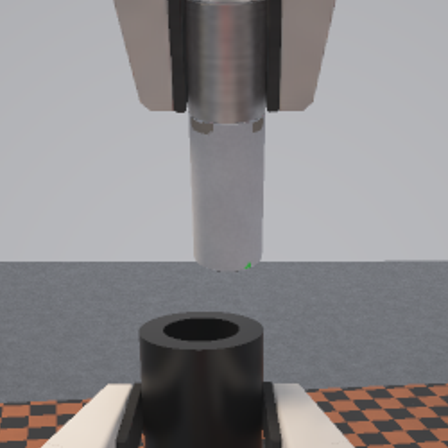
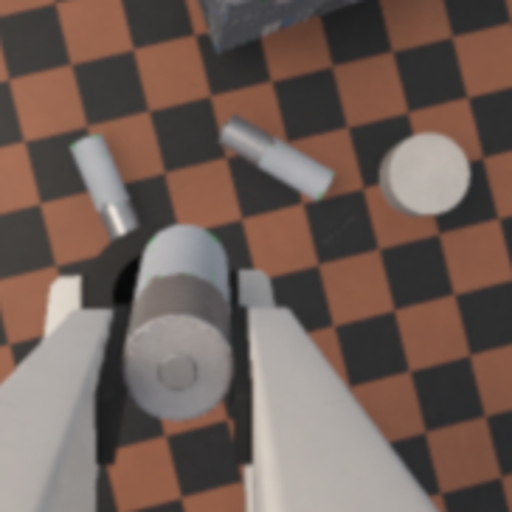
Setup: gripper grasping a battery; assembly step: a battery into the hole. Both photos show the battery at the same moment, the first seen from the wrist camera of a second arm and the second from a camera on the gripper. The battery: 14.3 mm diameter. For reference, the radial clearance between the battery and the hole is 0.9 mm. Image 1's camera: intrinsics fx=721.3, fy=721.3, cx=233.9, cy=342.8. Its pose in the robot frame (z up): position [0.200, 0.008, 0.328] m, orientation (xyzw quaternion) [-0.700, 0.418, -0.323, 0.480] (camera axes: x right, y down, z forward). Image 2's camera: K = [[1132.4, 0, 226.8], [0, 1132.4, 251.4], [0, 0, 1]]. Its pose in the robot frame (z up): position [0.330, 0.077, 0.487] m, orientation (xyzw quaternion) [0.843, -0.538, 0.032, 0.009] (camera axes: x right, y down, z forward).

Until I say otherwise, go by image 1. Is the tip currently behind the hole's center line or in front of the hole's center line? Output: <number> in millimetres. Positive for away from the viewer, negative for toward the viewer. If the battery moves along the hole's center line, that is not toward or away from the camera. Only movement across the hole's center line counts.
5.2
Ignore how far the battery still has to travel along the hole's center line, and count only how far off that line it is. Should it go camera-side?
Yes.
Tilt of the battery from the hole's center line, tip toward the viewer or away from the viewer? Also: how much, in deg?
away, 16 deg
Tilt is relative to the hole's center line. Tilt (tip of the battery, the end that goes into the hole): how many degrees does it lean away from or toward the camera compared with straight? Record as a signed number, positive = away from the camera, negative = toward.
16°
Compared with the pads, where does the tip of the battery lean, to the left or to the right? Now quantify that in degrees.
0 deg
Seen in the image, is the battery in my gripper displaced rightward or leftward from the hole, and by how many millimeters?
Rightward, 5.7 mm
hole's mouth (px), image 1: x=201, y=329
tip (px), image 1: x=227, y=256
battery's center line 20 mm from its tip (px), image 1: x=227, y=164
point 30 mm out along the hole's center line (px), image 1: x=198, y=183
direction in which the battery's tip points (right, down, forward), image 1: [0.00, 0.82, 0.57]
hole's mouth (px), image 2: x=156, y=296
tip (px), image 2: x=184, y=265
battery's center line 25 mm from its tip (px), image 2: x=181, y=309
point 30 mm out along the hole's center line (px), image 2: x=146, y=299
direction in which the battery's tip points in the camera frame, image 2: [-0.02, -0.25, 0.97]
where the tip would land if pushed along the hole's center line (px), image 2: x=186, y=266
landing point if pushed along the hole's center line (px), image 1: x=228, y=321
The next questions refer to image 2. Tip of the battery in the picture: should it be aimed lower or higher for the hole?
lower
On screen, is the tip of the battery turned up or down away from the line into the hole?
up
